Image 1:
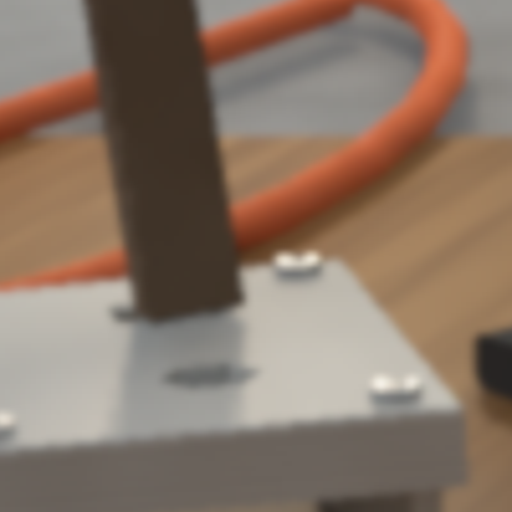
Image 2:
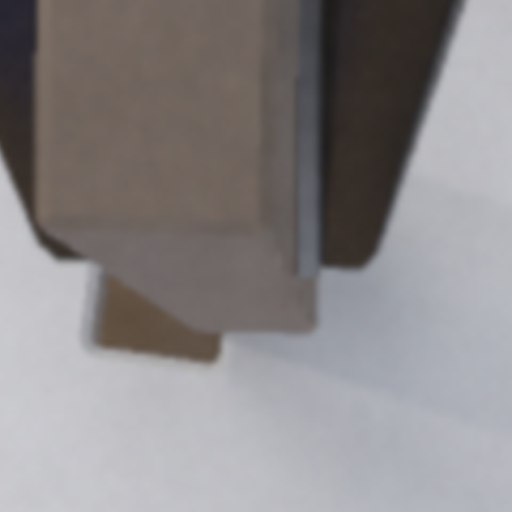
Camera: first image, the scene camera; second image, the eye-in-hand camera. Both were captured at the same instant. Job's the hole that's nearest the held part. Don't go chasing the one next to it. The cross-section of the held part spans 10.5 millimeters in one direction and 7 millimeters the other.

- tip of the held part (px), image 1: [190, 311]
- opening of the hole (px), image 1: [167, 309]
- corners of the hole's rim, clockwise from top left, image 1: [112, 307], [214, 297], [223, 311], [120, 321]
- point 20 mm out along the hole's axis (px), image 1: [154, 123]
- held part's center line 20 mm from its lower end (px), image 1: [159, 125]
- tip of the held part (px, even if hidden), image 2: [256, 236]
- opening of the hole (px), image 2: [167, 257]
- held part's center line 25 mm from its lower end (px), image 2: [237, 199]
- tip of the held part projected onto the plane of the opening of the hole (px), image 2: [256, 237]
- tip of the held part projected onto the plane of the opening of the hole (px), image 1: [190, 317]
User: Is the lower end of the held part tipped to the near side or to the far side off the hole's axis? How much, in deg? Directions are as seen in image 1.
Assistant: 1 deg to the near side
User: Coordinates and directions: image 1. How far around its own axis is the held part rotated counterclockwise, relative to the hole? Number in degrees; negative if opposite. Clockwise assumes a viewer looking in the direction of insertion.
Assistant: 7
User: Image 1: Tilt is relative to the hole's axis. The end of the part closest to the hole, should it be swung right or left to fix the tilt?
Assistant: It should be swung left.
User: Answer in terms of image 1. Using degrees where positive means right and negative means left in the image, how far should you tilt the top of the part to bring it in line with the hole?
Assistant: 5°
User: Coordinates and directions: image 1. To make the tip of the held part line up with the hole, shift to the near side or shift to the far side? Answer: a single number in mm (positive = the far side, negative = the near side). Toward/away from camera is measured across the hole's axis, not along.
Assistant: 4.5
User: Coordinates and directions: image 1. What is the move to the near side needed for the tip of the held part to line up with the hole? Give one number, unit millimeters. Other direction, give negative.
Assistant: -4.5
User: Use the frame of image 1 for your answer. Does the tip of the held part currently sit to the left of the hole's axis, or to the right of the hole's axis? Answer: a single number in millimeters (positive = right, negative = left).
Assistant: 2.3
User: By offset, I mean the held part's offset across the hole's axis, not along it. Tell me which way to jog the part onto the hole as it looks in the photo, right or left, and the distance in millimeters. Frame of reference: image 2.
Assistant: Left, 4.9 millimeters
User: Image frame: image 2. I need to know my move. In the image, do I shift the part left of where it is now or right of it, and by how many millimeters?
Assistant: Left of it, 4.9 mm
